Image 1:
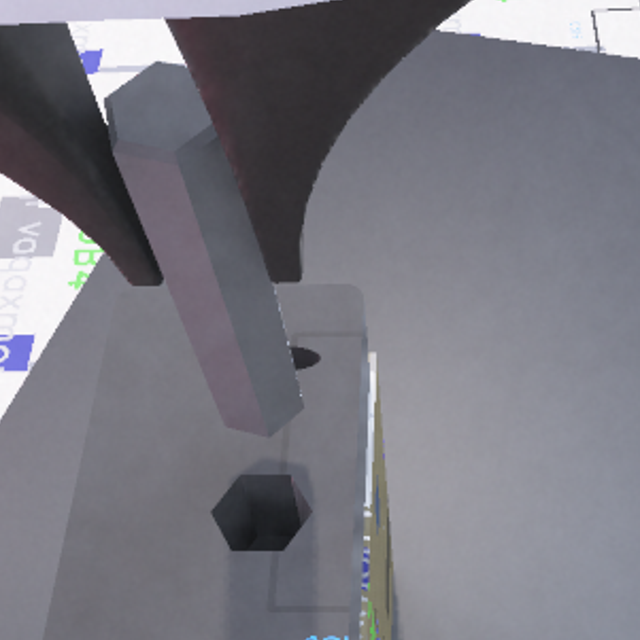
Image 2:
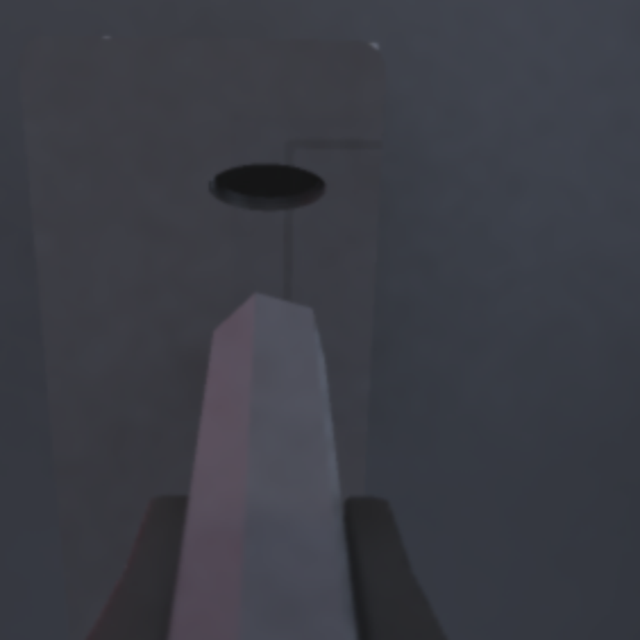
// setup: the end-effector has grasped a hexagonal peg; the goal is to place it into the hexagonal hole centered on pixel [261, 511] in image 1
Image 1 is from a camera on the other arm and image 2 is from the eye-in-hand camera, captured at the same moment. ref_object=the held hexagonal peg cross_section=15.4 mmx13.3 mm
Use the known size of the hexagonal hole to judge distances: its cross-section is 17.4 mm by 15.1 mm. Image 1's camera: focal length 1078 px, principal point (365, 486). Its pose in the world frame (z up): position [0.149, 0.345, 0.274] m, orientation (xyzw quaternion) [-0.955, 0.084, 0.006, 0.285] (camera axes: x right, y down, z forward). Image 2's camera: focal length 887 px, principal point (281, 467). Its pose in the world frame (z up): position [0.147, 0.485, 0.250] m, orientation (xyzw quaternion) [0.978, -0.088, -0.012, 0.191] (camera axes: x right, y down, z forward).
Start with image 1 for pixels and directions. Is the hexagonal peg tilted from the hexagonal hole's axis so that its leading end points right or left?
right

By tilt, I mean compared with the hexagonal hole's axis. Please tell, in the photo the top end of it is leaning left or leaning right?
left

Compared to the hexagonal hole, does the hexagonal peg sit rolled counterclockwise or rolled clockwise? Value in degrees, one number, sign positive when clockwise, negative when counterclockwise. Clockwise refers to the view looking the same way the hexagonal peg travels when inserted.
16

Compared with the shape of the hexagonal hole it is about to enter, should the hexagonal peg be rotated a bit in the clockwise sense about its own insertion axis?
No

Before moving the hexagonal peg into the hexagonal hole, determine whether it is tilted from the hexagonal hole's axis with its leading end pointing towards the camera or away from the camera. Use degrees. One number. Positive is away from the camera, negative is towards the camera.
9

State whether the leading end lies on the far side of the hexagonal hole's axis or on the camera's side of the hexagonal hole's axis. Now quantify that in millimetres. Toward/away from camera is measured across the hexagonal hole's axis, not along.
13.6 mm to the far side
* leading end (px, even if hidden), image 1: (261, 400)
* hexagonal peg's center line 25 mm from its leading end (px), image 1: (235, 319)
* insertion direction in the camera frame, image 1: [0.06, 0.54, 0.84]
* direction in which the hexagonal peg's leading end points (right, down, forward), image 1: [0.06, 0.40, 0.92]
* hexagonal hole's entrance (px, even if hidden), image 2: (265, 414)
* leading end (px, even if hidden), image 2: (269, 343)
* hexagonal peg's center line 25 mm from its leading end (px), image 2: (269, 434)
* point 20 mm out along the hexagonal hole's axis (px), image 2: (264, 463)
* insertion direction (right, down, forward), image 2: [-0.01, -0.37, 0.93]
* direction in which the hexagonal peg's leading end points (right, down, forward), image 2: [-0.01, -0.52, 0.85]
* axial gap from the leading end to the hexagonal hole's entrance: 12.2 mm
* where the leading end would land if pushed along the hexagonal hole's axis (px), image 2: (270, 322)
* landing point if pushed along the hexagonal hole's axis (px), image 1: (271, 442)
